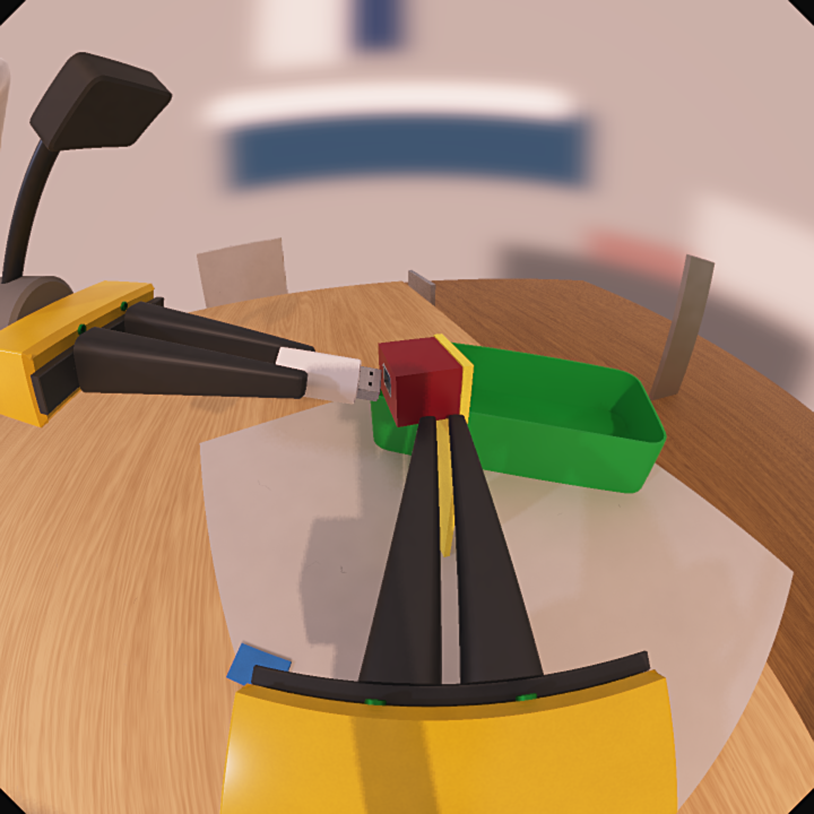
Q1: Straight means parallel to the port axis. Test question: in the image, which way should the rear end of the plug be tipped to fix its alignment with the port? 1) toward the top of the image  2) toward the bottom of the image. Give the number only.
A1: 2

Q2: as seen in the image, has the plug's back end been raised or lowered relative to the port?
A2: it's been raised.

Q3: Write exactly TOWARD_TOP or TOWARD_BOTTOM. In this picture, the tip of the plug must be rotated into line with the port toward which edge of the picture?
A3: TOWARD_TOP

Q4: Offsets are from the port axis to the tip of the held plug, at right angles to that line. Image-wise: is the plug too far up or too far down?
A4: Too far down

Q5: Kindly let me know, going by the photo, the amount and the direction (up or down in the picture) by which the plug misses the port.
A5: Down, 2.0 mm
